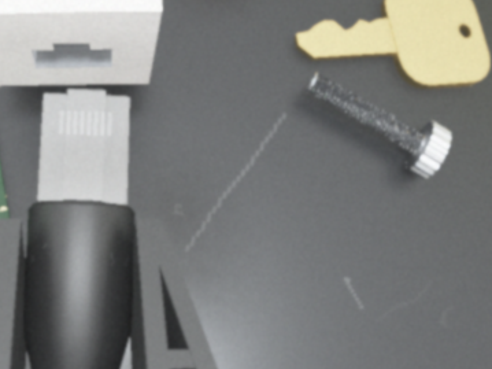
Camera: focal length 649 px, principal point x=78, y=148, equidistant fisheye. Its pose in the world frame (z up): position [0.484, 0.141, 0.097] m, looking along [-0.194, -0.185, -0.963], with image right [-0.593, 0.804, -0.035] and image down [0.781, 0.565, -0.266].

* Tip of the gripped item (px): x=86, y=101
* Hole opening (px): x=72, y=58
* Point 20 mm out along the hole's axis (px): x=72, y=188
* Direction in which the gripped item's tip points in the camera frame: [0.04, -0.97, 0.23]
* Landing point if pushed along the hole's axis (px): x=86, y=45
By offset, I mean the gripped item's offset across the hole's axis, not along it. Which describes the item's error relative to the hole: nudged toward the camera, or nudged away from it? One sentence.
It's nudged toward the camera.
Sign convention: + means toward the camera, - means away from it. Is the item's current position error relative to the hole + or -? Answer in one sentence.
The error is +.
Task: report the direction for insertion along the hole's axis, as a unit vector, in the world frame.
[-0.80, -0.59, 0.00]
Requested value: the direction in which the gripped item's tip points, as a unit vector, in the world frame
[-0.83, -0.56, 0.03]
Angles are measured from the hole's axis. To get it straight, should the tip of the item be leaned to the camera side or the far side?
Lean it 2° to the far side.
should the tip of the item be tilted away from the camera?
yes
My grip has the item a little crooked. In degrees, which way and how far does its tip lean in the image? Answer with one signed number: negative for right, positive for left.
-2°
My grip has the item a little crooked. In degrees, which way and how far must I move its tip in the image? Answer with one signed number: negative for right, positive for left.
2°
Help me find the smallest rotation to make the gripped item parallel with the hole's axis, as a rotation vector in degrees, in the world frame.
[1, -2, 3]
